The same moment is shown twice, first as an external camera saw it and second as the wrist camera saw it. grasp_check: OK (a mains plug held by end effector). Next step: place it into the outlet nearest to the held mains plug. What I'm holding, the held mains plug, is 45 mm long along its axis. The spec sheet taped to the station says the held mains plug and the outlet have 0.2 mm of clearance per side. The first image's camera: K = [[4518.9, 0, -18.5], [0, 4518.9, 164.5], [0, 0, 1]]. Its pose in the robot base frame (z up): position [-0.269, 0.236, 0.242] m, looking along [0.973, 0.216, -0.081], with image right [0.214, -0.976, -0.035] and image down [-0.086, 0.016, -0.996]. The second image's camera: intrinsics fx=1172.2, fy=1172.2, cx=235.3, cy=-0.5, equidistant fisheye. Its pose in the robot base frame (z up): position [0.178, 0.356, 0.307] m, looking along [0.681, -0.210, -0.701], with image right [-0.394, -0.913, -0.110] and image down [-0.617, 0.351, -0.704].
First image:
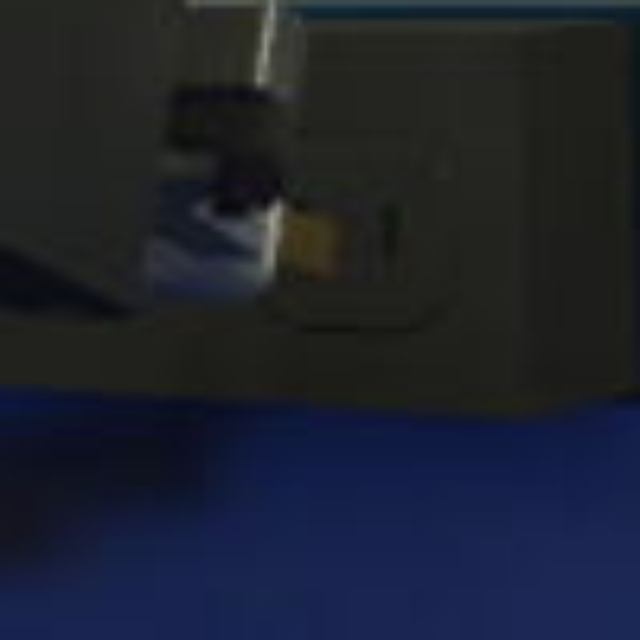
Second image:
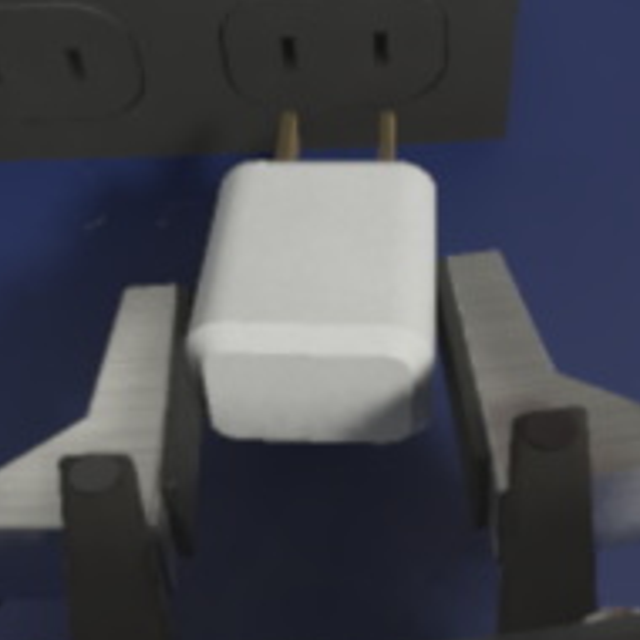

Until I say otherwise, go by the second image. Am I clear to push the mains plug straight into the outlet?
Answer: Not yet. Swing the mains plug's tail end 5° right and 14° to the far side, pivoting on its tip. Shift the mains plug 0.1 cm to the near side. Then guide it straight in.
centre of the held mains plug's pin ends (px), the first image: [289, 247]
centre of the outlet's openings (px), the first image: [346, 231]
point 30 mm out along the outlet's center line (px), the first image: [207, 256]
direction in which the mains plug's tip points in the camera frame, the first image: [0.66, 0.16, 0.73]
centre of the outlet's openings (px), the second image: [334, 51]
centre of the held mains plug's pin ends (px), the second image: [339, 129]
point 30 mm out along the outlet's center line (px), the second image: [340, 234]
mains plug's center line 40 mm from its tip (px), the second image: [313, 359]
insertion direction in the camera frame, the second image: [0.03, -0.71, 0.71]
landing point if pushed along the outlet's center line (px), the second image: [336, 54]
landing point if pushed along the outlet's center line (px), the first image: [348, 237]
